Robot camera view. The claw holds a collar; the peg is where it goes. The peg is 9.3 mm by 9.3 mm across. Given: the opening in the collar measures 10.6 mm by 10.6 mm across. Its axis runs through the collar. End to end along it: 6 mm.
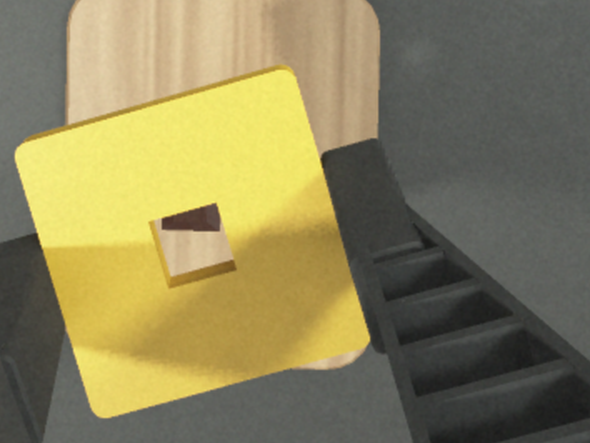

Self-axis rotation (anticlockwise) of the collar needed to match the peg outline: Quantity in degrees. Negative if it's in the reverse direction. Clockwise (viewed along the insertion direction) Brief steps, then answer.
Across its leading end, its midline runs from (59,272) to (330,196)
Matched to the peg, that would run from (53,230) to (336,238)
So it's rolled about 17° anticlockwise
Final answer: -17

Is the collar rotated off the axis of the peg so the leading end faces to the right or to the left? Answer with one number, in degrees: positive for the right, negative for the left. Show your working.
Leading end at (194,234)
10 mm back along its center line: (191,254)
If it were straight, that would be at (190,254)
The difference has a component of 0.3 px to the right
At about 6.94 px/mm, that's 0.3 / 6.94 = 0.0 mm
Its rear end leans asin(0.0 / 10) = 0° that way
Final answer: 0

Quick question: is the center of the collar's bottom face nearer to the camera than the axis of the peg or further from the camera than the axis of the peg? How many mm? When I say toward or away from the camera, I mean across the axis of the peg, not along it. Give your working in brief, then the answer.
Leading end at (194,234), peg at (190,205)
Gap along the axis ≈ 6.1 mm
Pushed straight on, it lands at (196,223)
Its miss has a component of 16.7 px further from the camera
Scale that way ≈ 6.25 px/mm
Offset = 16.7 / 6.25 = 2.7 mm
Final answer: 2.7 mm further

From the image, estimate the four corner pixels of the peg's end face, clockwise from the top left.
(174,188), (207,189), (206,222), (173,221)

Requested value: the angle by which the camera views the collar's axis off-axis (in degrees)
17

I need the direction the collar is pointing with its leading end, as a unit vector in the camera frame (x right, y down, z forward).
[0.04, -0.05, 1.00]

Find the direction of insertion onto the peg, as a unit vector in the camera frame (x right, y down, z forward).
[0.05, -0.05, 1.00]
